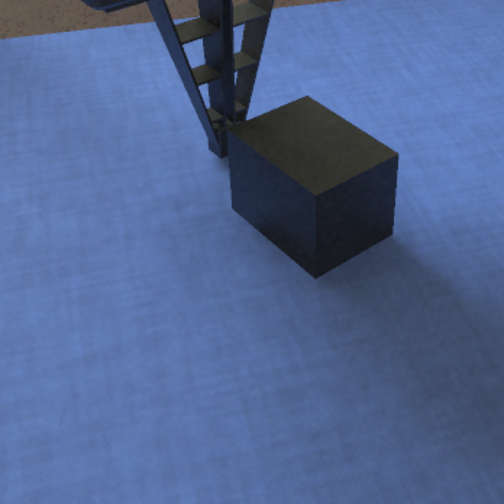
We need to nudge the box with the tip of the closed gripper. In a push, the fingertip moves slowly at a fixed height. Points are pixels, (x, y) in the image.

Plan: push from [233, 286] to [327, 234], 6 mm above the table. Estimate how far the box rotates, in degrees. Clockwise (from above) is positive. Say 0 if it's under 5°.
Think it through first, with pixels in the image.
In the image, it goes mostly right.
The center of mass is at [311, 182]. Projected to the push's height, it's at [311, 212].
The push's line passes below the center of mass.
Pushing right, below the center of mass, turns it counterclockwise.
Answer: -36
